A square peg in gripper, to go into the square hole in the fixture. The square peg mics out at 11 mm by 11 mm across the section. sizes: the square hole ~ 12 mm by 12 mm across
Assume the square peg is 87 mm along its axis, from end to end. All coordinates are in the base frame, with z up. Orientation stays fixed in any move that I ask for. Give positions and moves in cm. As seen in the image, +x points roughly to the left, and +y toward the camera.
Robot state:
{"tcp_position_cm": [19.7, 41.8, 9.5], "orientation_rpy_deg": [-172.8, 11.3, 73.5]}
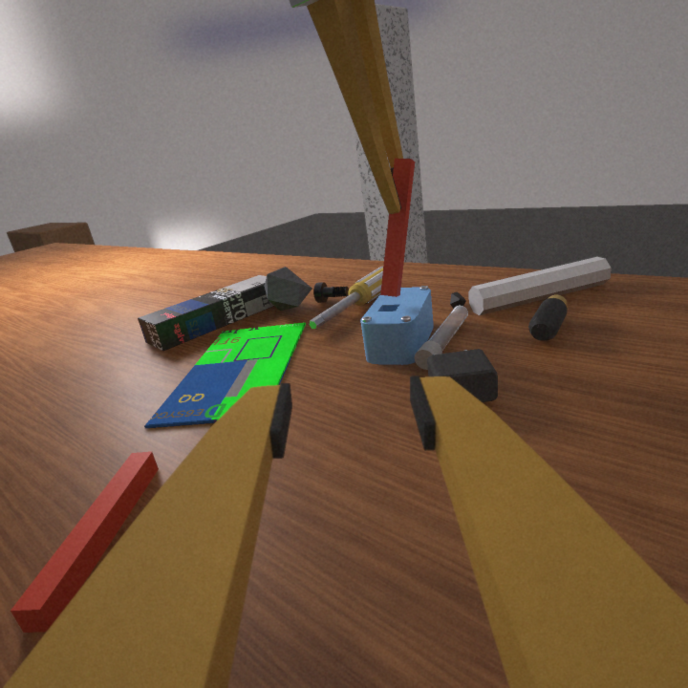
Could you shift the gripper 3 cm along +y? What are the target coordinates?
[19.7, 44.8, 9.5]
